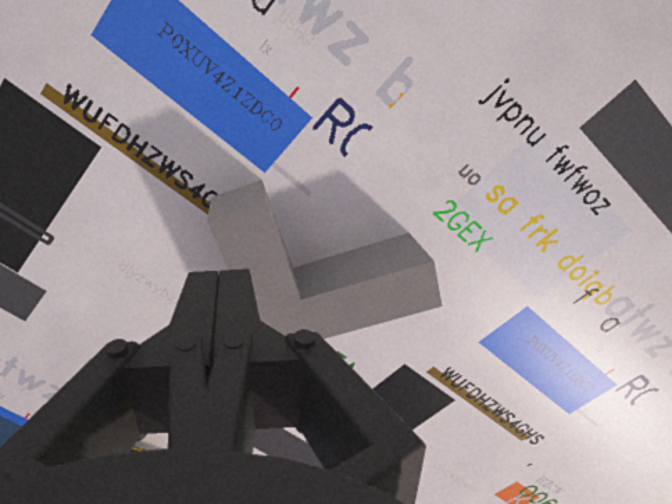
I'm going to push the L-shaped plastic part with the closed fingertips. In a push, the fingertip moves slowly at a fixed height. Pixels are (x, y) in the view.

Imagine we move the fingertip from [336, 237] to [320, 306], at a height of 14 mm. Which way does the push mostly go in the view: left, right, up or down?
down

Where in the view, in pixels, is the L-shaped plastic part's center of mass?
[307, 276]

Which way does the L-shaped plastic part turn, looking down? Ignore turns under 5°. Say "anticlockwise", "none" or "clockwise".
clockwise
